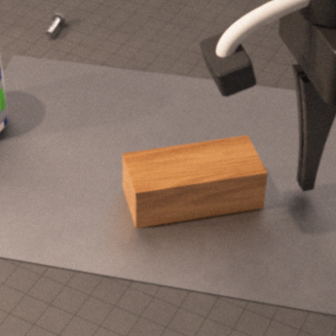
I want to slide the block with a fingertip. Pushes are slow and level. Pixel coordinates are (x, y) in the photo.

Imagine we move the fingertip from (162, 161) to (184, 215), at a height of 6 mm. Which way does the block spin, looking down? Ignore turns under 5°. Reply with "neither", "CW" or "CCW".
CCW
